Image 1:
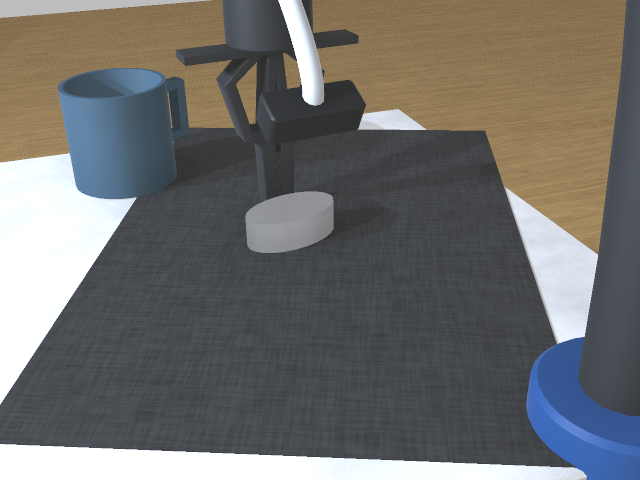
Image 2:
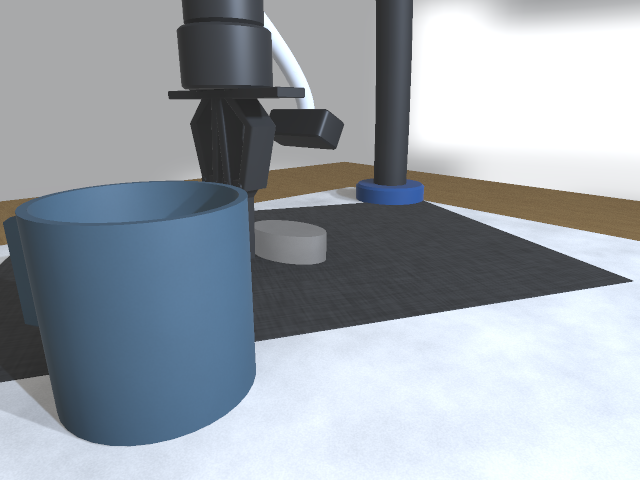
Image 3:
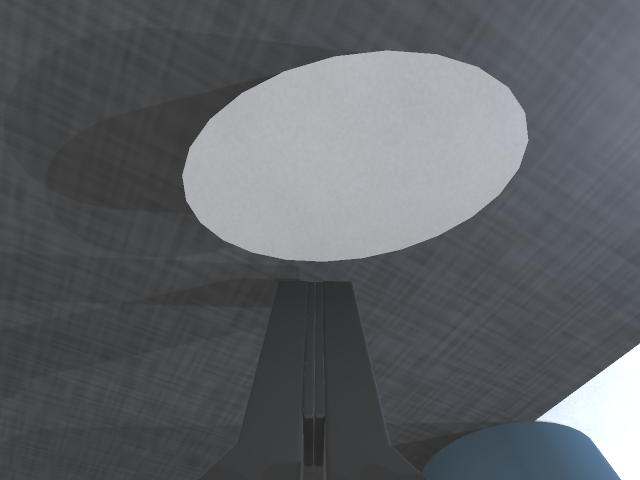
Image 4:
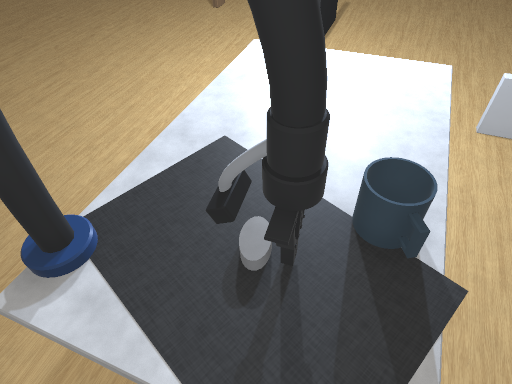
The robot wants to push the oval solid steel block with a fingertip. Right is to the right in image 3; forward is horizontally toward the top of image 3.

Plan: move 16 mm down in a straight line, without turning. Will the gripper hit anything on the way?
Yes.
